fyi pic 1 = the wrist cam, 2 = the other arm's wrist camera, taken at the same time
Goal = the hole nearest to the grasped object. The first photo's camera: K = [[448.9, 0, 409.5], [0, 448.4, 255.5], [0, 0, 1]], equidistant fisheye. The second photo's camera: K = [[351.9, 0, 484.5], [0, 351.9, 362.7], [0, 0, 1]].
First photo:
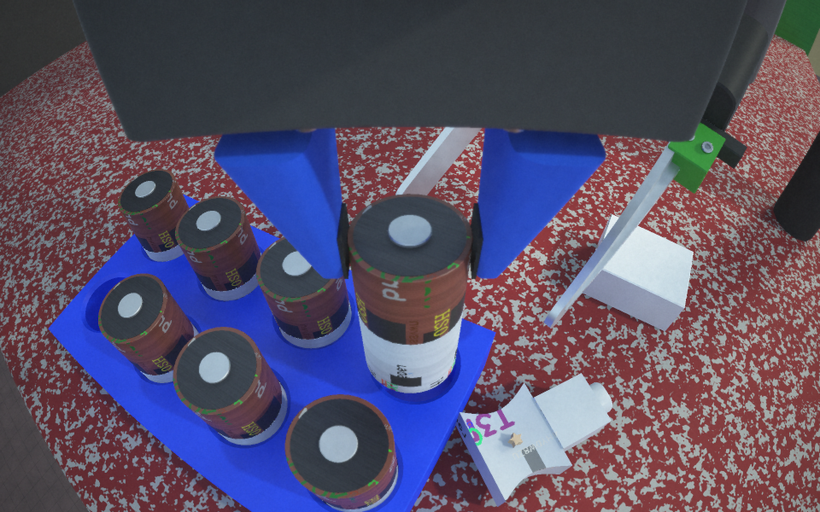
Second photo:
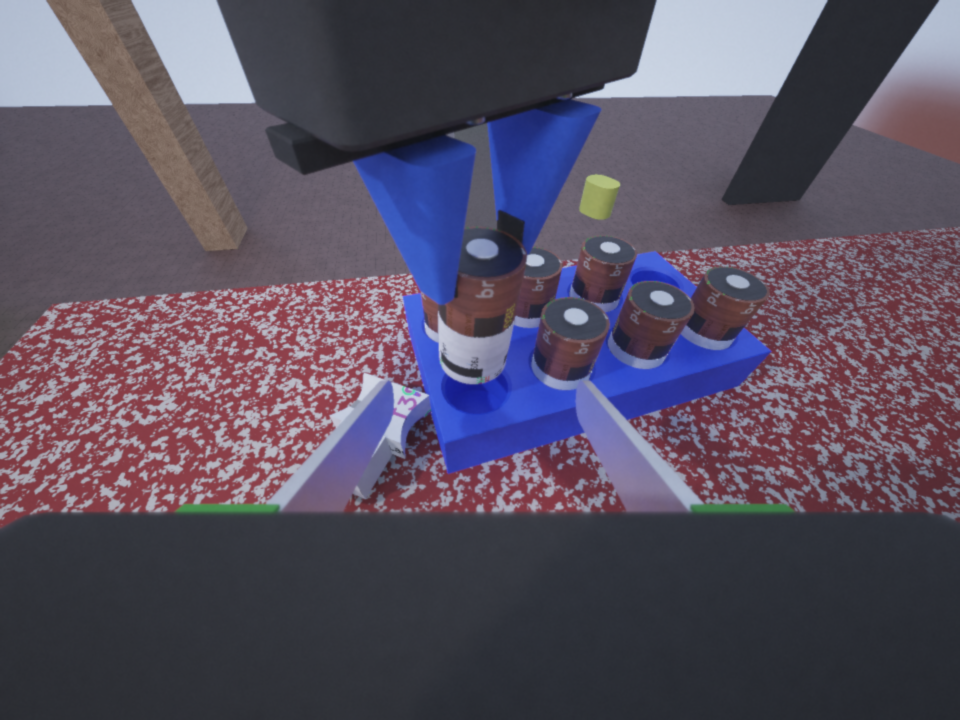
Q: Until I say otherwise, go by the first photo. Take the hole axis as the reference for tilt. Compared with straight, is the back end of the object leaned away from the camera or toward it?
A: Away from the camera
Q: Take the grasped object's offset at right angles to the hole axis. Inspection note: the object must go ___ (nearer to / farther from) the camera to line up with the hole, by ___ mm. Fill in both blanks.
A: Farther from, 5 mm
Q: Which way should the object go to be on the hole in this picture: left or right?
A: right
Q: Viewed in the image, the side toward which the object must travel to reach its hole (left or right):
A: Right
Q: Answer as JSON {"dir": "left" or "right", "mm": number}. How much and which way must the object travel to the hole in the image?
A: {"dir": "right", "mm": 2}
